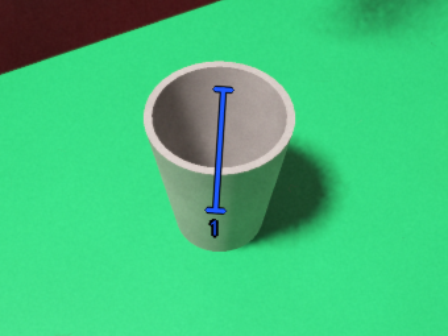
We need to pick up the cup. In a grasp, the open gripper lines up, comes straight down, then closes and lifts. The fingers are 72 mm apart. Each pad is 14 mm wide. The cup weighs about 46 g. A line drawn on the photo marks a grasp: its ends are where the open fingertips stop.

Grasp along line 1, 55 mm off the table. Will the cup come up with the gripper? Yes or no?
Yes
